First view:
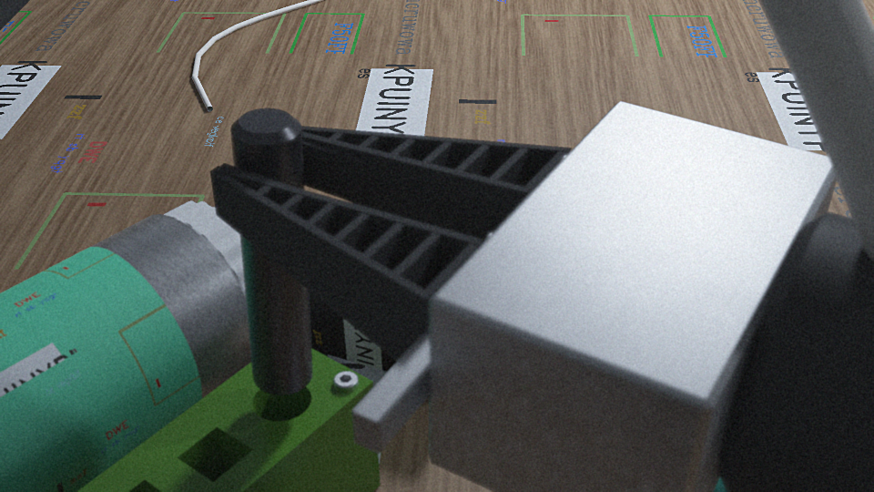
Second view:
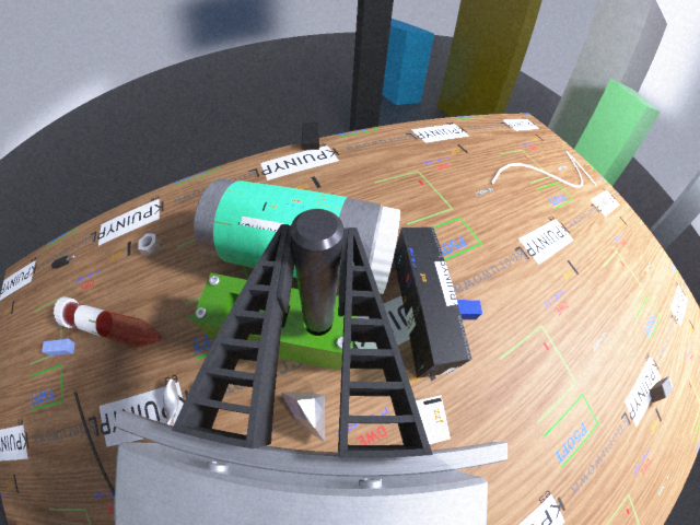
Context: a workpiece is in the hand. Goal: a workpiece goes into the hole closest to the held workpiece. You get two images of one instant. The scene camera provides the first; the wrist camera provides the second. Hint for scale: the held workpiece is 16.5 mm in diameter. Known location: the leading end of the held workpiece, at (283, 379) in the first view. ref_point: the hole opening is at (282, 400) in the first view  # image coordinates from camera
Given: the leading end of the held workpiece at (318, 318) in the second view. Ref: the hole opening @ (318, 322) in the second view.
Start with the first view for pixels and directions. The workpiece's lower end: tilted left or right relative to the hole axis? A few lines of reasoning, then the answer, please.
Lower end at (283, 379)
50 mm back along its center line: (273, 230)
If it were straight, that would be at (262, 231)
The difference has a component of 10.4 px right
At about 4.05 px/mm, that's 10.4 / 4.05 = 2.6 mm
Its upper end leans asin(2.6 / 50) = 3° that way, so its lower end points left
Answer: left
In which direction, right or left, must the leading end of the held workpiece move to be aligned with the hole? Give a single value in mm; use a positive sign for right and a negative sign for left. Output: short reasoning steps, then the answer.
Lower end at (283, 379), hole at (282, 400)
Gap along the axis ≈ 7.6 mm
Pushed straight in, it lands at (286, 400)
Its miss has a component of 4.0 px right
Scale that way ≈ 3.6 px/mm
Offset = 4.0 / 3.6 = 1.1 mm
Answer: -1.1
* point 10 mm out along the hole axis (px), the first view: (278, 373)
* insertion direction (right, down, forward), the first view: [0.02, 0.82, 0.58]
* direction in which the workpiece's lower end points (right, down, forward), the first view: [-0.03, 0.82, 0.57]
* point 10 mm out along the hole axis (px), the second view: (317, 315)
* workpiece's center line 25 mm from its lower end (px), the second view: (318, 299)
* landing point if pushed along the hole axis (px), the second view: (319, 323)
